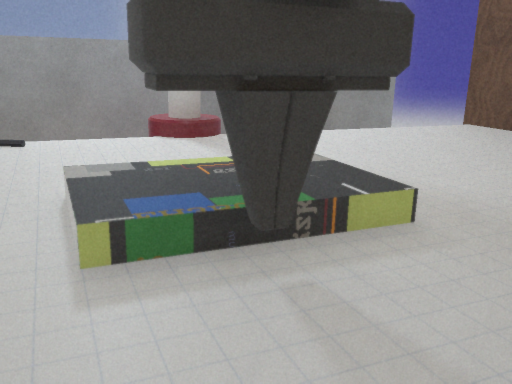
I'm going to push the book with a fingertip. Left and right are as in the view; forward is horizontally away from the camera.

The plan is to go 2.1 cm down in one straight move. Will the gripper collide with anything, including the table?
Yes
